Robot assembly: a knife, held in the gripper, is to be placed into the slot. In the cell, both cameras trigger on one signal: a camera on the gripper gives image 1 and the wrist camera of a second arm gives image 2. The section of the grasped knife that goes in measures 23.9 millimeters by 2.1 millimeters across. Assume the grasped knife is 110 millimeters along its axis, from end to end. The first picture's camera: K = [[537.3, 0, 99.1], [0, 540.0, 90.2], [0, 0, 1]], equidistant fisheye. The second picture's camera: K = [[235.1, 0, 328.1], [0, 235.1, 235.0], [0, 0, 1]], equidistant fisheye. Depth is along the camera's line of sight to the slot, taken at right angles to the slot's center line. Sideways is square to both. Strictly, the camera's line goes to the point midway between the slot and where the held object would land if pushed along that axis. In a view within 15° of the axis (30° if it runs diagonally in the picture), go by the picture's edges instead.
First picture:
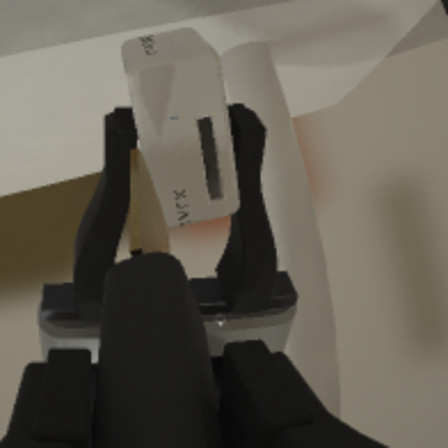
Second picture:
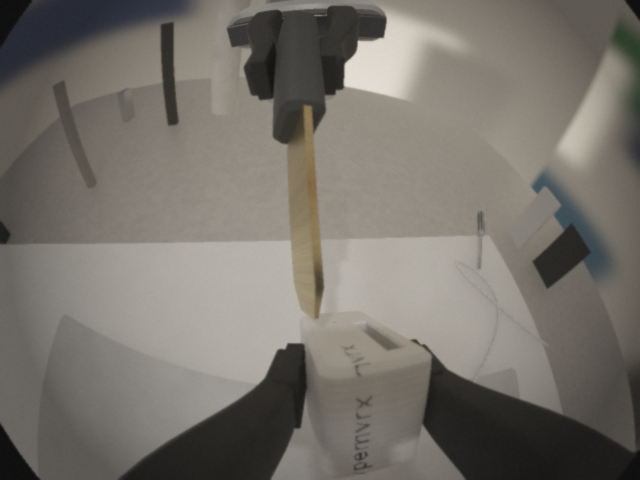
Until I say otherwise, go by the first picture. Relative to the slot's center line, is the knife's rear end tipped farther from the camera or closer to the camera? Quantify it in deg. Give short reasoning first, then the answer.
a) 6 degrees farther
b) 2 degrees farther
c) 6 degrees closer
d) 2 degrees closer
Leading end at [148, 177]
50 mm back along its center line: [156, 289]
If it were straight, that would be at [171, 293]
The difference has a component of 8.4 px closer to the camera
At about 4.21 px/mm, that's 8.4 / 4.21 = 2.0 mm
Its rear end leans asin(2.0 / 50) = 2° that way, so its leading end points farther from the camera
=> d

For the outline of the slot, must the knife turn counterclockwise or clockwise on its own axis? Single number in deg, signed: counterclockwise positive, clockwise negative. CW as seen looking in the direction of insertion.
-8

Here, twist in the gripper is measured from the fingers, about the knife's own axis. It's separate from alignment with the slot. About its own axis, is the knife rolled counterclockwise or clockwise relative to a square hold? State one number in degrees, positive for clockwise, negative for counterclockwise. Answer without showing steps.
-20

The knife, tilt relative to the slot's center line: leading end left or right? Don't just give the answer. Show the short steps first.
Leading end at [148, 177]
50 mm back along its center line: [156, 289]
If it were straight, that would be at [171, 293]
The difference has a component of 13.1 px left
At about 5.43 px/mm, that's 13.1 / 5.43 = 2.4 mm
Its rear end leans asin(2.4 / 50) = 3° that way, so its leading end points right
=> Right
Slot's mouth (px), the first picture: [210, 160]
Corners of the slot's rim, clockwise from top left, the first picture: [197, 119], [211, 116], [223, 198], [209, 201]
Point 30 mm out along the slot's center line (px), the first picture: [235, 213]
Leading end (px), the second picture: [308, 313]
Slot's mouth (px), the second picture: [375, 332]
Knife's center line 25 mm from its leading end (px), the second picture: [301, 221]
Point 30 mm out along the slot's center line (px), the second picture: [373, 225]
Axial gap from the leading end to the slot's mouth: 6.5 mm
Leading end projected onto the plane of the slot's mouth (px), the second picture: [309, 336]
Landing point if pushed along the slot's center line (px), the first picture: [146, 167]

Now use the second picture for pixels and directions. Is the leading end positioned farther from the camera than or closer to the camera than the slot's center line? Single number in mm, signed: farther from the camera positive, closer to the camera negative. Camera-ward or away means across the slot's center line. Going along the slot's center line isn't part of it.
-2.4
